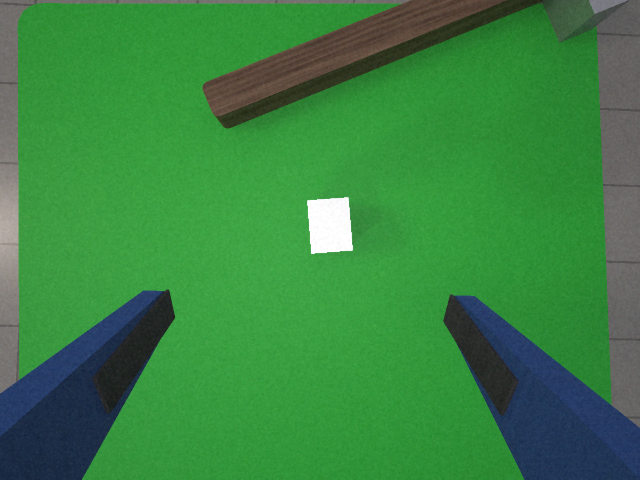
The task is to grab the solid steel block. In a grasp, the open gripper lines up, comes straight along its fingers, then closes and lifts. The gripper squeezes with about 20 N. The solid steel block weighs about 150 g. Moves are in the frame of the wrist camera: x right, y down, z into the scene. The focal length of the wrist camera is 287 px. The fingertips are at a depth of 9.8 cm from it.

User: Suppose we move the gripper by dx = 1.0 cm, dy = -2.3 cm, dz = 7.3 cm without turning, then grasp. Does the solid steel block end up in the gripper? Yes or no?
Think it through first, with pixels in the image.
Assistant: Open fingertips: (252, 237) and (409, 240)
Their height above the table: 1.5 cm
Way in: clear.
The fingers overlap it by 1.6 cm from their tips.
Width at the pads: 2.3 cm
Once gripped, the pads press on it head-on.
Weight: about 150 g
Center of mass: (328, 227)
The pads can hold that.
Answer: Yes

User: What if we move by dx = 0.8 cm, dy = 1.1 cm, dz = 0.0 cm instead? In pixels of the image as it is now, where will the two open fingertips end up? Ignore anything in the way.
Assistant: (195, 335) and (468, 338)

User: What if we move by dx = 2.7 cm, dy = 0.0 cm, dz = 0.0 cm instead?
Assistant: (253, 303) and (524, 307)

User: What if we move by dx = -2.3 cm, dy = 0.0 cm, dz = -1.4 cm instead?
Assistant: (65, 315) and (388, 319)

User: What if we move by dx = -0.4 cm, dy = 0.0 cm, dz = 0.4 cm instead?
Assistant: (168, 301) and (430, 305)

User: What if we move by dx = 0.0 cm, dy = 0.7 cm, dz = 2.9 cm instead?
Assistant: (206, 305) and (417, 308)

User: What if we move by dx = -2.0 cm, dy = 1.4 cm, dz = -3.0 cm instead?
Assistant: (21, 392) and (416, 394)

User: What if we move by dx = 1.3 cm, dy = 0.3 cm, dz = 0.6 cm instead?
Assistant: (218, 309) and (475, 312)
